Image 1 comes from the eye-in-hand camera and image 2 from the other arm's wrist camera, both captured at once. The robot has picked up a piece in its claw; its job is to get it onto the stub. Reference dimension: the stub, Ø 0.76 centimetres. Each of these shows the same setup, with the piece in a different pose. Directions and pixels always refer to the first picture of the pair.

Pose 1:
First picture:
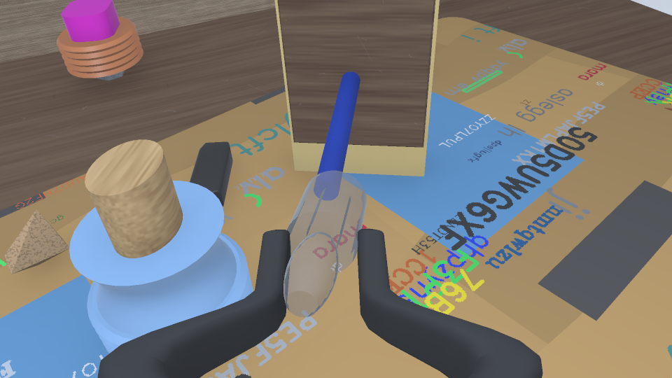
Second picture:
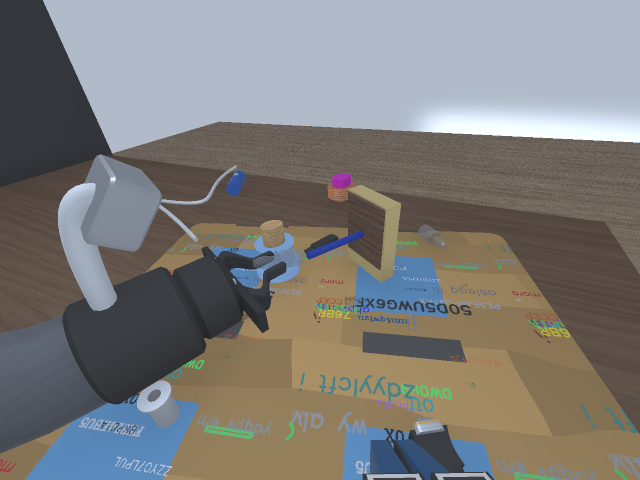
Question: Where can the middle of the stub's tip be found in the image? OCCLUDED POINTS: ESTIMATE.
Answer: (326, 191)

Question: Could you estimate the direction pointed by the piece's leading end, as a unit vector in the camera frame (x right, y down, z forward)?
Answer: [0.14, -0.43, 0.89]

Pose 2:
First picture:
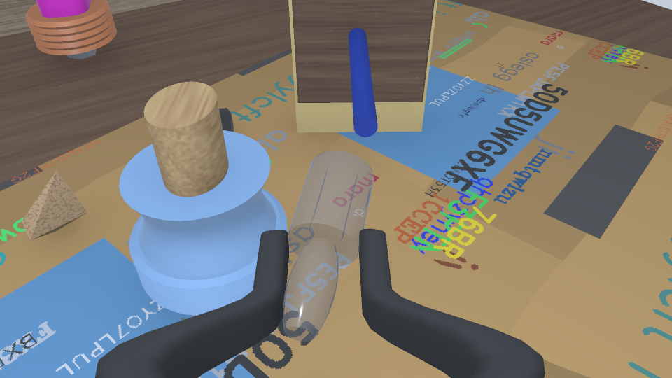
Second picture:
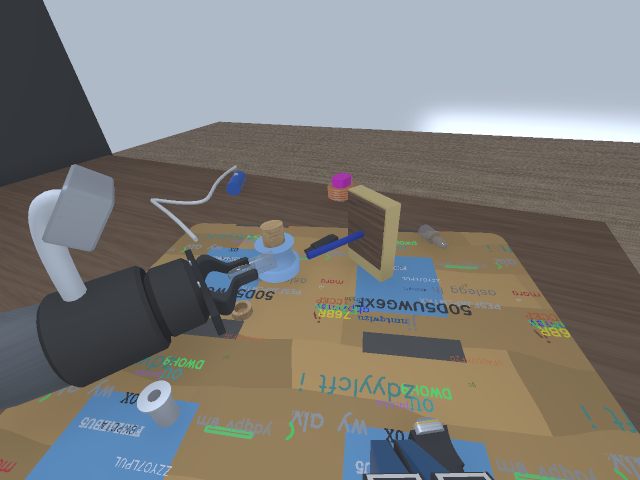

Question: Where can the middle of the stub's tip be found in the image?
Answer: (365, 127)

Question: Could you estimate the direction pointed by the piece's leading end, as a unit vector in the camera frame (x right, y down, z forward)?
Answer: [0.20, -0.74, 0.65]

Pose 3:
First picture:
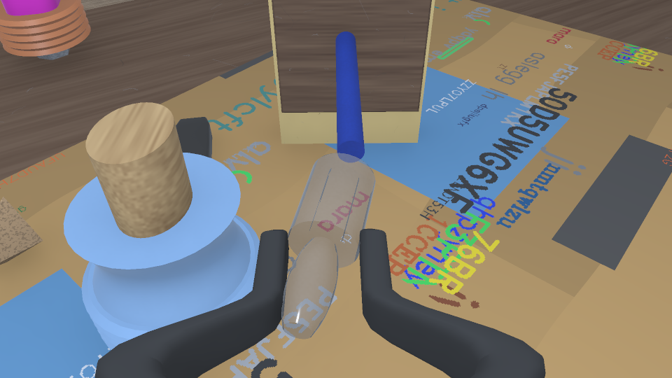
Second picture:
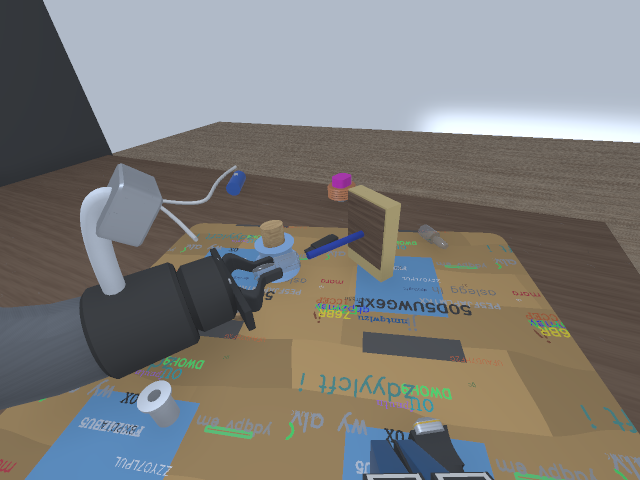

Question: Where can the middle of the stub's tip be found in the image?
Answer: (350, 151)

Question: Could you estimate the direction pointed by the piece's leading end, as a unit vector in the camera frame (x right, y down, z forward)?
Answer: [0.21, -0.70, 0.68]
